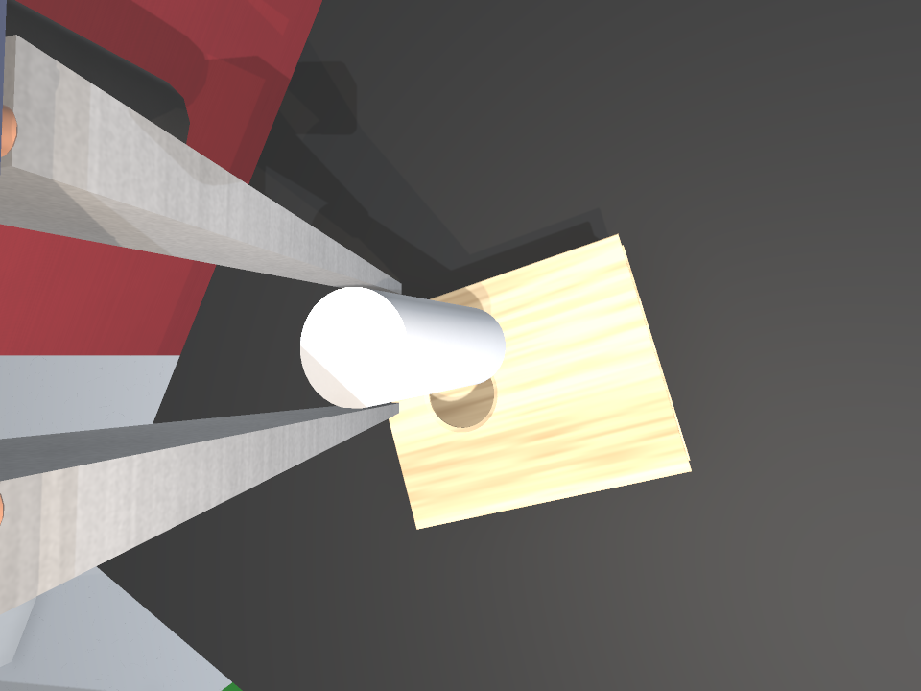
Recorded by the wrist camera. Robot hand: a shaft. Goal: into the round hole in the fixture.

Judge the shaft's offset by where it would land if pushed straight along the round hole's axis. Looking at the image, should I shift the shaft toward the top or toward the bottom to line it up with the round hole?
Shift it toward the bottom of the image.
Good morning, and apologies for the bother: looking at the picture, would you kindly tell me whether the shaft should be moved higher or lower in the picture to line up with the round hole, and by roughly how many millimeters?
Lower, by 19.8 mm
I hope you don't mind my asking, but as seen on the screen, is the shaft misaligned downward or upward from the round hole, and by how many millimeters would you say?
Upward, 19.8 mm
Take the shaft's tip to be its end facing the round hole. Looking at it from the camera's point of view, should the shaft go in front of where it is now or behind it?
behind
